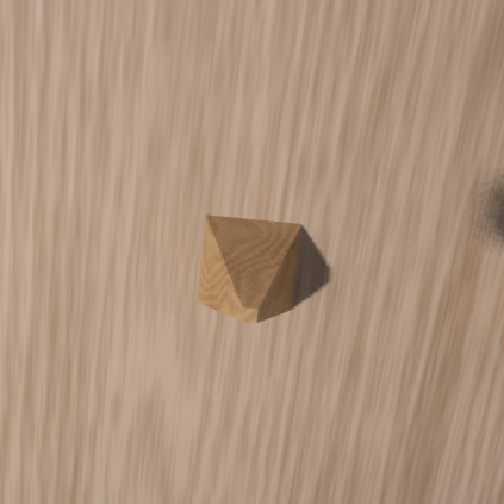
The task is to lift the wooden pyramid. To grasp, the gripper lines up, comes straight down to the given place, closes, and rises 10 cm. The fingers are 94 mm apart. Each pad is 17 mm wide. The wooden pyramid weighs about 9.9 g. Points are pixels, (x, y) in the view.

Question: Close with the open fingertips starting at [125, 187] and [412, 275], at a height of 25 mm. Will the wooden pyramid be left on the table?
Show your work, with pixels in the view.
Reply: Way in: clear.
Between the pads: nothing. They close 5 mm to the side of it.
Answer: Yes.
